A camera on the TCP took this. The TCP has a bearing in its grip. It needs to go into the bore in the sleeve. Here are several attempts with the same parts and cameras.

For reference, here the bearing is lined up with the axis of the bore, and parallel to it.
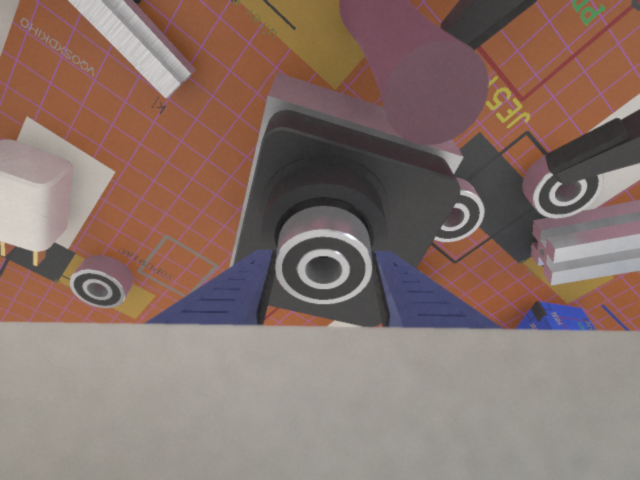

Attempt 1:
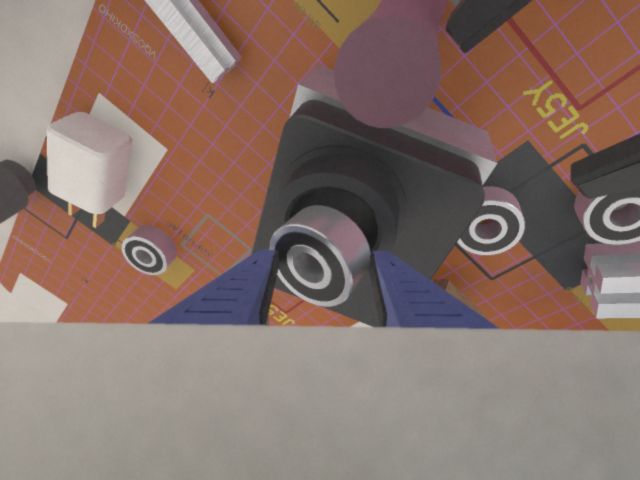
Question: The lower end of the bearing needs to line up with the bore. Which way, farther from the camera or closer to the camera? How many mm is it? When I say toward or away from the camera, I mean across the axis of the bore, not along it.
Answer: 2.1 mm closer
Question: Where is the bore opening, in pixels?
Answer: x=331, y=230
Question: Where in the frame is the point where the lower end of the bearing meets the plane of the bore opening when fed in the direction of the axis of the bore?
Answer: x=332, y=237

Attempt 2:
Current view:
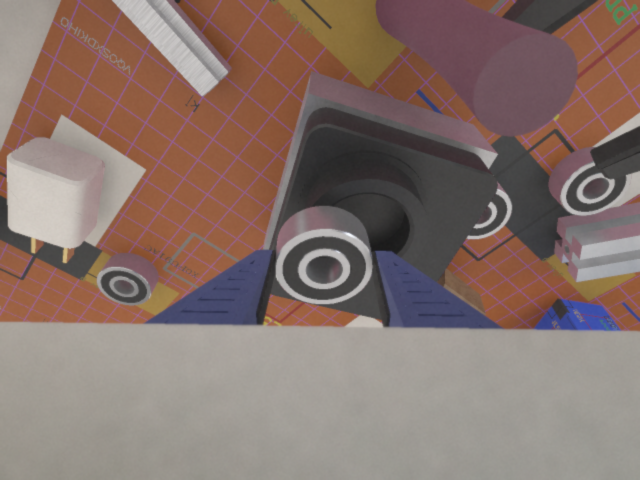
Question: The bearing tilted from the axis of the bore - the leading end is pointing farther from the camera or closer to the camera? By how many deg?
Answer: 0 degrees
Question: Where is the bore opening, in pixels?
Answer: x=365, y=235
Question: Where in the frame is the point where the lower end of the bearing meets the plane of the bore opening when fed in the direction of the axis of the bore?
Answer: x=322, y=235

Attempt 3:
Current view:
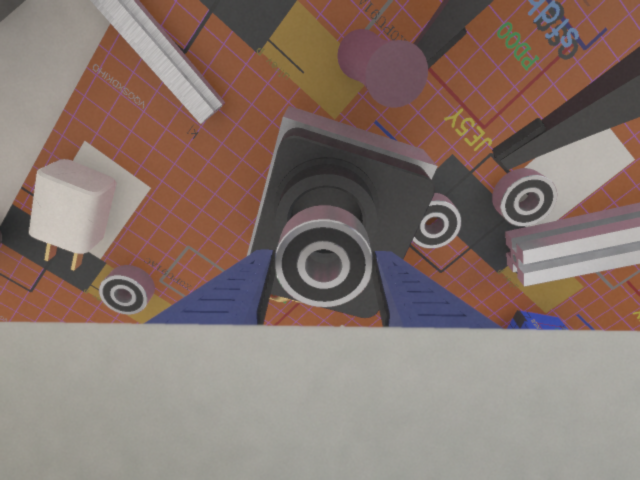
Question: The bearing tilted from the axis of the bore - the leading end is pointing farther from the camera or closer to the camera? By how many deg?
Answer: 3 degrees farther
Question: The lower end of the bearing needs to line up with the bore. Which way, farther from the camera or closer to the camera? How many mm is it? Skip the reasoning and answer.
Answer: 5.8 mm farther
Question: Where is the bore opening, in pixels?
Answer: x=326, y=223
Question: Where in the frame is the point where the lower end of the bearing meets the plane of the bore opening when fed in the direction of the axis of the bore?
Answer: x=324, y=207

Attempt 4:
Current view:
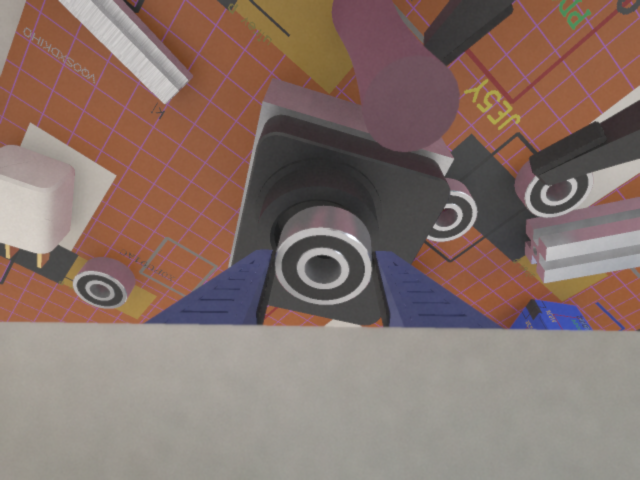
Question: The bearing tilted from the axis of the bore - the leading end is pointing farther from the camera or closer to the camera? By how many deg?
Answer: 2 degrees farther
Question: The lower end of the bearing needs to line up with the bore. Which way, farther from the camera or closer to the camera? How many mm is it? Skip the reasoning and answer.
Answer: 2.1 mm farther
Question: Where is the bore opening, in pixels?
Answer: x=317, y=240
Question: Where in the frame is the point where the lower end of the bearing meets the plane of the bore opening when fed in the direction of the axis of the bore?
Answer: x=325, y=234

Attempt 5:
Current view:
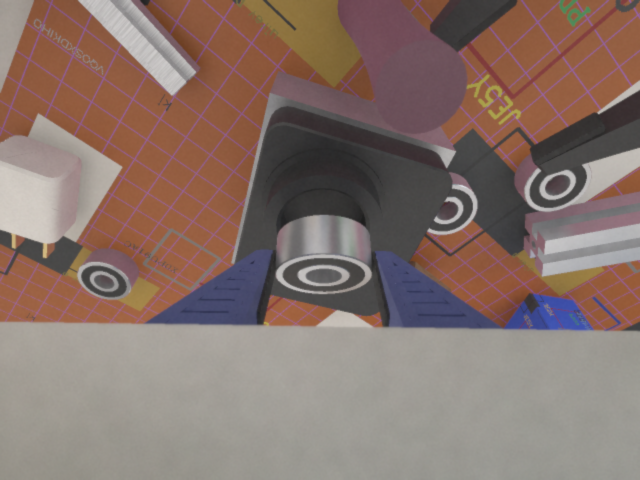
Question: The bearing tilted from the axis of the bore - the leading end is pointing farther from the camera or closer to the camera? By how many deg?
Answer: 24 degrees closer
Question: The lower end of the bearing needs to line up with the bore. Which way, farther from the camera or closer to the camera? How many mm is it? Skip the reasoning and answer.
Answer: 3.3 mm farther
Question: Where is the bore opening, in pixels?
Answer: x=323, y=229
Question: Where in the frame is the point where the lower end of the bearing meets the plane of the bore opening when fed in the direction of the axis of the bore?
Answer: x=323, y=220
